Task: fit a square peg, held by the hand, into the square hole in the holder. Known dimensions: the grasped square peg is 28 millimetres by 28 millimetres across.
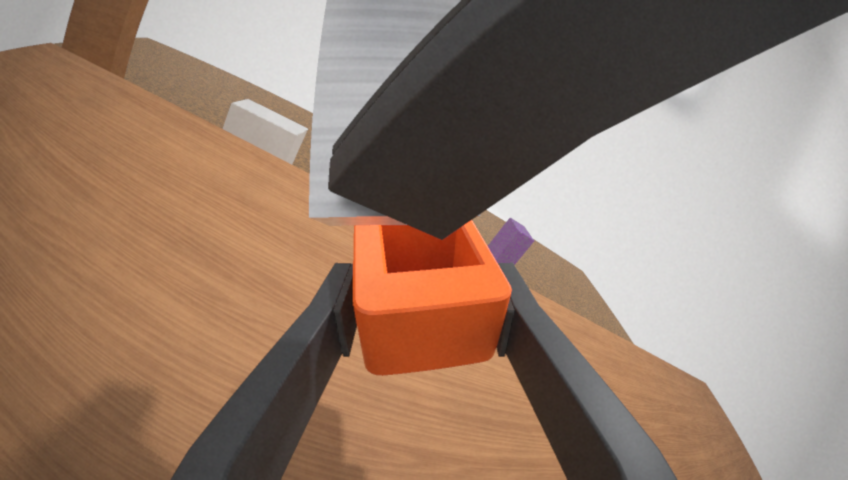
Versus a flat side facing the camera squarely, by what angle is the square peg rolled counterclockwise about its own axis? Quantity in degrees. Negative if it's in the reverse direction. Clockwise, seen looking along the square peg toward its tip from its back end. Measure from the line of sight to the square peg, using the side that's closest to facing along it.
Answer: 4.1
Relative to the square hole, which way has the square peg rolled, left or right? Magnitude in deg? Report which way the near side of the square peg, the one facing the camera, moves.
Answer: 0.0°
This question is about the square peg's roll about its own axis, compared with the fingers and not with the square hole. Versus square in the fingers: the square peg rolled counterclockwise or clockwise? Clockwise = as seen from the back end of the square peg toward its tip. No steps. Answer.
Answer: Clockwise
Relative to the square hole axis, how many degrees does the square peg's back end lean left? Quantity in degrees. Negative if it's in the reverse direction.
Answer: 1.4
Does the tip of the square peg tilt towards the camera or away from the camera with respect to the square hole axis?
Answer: Towards
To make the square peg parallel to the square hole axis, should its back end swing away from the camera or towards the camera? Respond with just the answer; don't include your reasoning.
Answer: Towards
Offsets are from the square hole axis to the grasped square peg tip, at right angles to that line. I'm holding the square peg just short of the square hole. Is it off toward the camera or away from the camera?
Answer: It's off toward the camera.
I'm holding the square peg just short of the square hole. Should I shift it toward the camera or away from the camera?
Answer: I should shift it away from the camera.
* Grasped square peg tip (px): (390, 221)
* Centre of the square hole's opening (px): (426, 241)
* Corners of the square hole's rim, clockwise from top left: (380, 222), (457, 217), (481, 263), (386, 271)
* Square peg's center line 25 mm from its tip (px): (390, 105)
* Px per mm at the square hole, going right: 2.9
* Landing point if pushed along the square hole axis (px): (395, 321)
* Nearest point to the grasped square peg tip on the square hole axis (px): (429, 161)
